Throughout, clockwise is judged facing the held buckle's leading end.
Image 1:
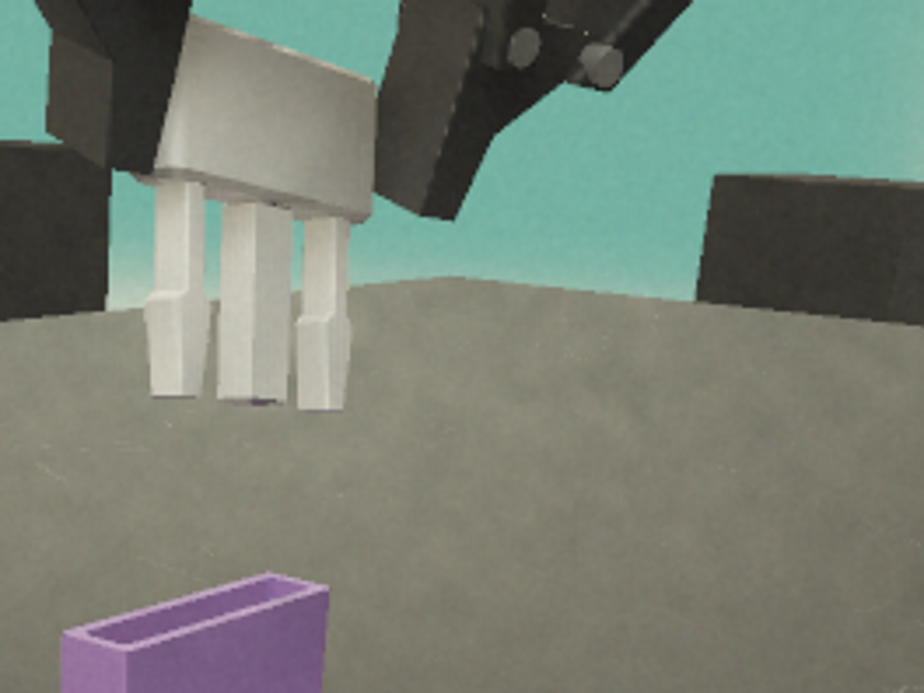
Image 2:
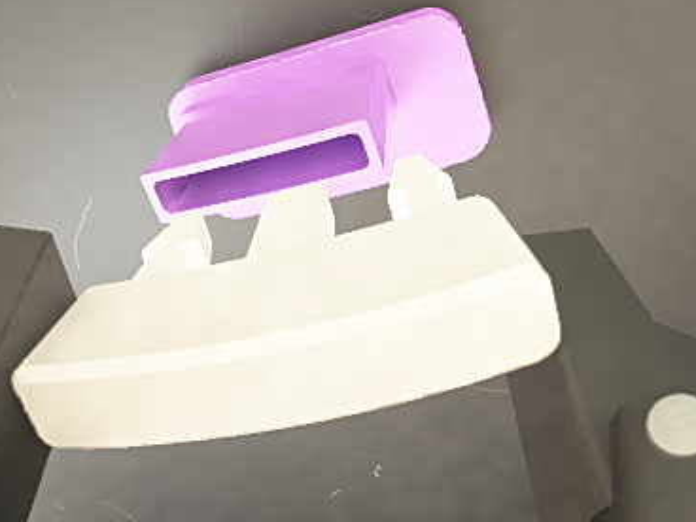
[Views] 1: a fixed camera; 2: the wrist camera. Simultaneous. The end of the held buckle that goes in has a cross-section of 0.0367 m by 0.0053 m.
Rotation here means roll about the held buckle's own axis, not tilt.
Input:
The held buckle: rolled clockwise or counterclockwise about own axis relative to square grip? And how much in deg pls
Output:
15° clockwise
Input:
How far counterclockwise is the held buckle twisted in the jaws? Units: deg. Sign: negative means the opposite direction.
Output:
-15
